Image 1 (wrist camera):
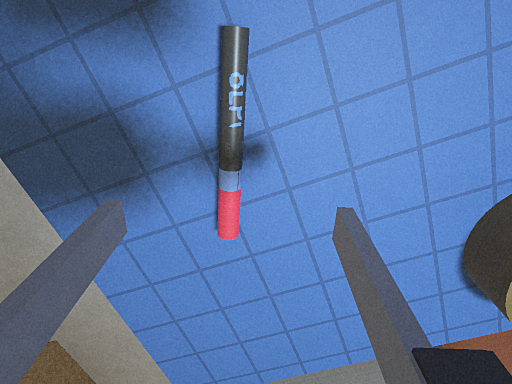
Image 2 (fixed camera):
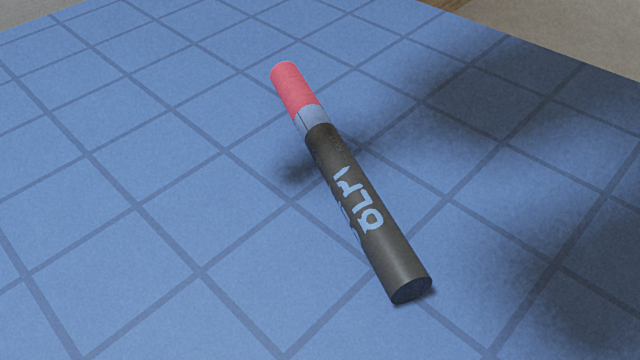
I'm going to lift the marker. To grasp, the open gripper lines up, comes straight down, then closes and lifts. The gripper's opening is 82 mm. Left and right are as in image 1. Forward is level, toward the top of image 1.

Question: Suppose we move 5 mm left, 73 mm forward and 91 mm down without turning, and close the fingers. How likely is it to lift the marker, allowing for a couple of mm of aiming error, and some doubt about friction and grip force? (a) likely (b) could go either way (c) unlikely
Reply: b
